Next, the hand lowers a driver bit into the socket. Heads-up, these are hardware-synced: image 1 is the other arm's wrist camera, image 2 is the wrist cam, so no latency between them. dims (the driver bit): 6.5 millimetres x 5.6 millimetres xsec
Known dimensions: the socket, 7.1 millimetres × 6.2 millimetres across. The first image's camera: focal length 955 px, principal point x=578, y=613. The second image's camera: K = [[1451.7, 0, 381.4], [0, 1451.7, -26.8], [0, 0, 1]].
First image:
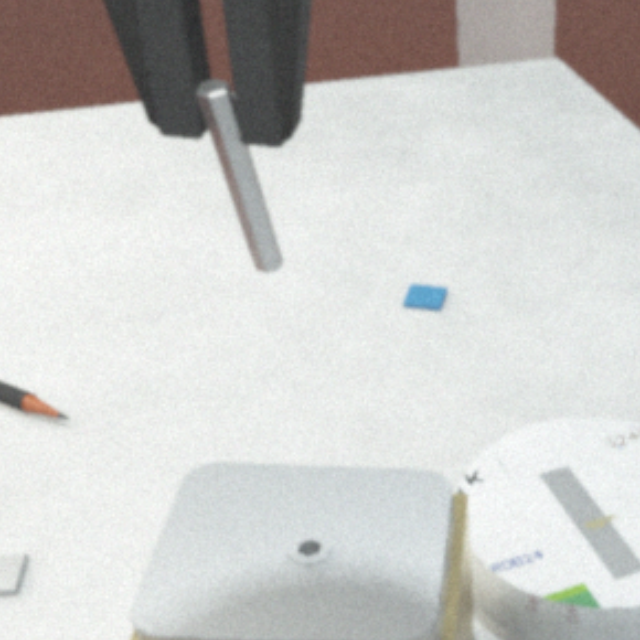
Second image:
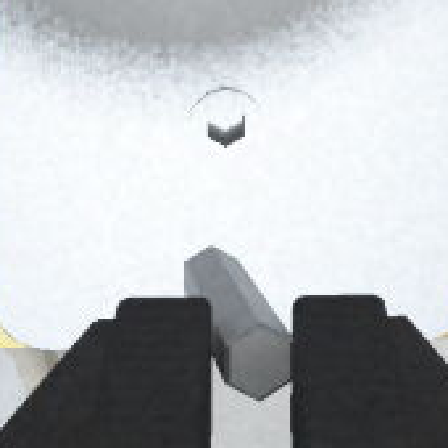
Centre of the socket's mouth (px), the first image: x=309, y=548
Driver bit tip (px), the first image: x=269, y=266
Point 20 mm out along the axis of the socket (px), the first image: x=298, y=494
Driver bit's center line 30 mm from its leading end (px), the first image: x=225, y=128
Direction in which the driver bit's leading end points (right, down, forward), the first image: [0.02, 0.58, 0.81]
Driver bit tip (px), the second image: x=211, y=274
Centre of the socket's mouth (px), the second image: x=225, y=126
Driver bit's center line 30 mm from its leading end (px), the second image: x=247, y=340
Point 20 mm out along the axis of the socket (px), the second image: x=230, y=150
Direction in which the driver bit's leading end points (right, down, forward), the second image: [-0.22, 0.02, 0.98]
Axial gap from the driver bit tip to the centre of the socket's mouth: 86 mm
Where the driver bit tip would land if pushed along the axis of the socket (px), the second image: x=197, y=124
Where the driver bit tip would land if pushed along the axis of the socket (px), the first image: x=326, y=549

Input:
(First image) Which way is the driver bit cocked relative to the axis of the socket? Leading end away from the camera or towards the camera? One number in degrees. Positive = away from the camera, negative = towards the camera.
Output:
4

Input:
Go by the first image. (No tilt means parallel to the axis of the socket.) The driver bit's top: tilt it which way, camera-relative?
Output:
Away from the camera.

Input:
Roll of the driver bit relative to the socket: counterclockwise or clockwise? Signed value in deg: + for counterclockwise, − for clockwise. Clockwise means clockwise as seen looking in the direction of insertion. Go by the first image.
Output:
1

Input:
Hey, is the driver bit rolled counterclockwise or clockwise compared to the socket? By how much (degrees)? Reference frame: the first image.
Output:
Counterclockwise, 1°

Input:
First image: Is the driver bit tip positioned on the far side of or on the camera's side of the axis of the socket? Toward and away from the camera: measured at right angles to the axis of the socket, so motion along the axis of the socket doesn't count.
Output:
Camera's side

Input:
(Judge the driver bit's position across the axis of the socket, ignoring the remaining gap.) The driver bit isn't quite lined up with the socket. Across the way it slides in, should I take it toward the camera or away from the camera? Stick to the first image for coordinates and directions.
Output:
away

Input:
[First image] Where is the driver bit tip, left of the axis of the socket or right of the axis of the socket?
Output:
Right

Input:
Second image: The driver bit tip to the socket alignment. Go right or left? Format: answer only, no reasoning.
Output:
Right

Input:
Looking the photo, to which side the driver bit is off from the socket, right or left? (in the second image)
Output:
Left
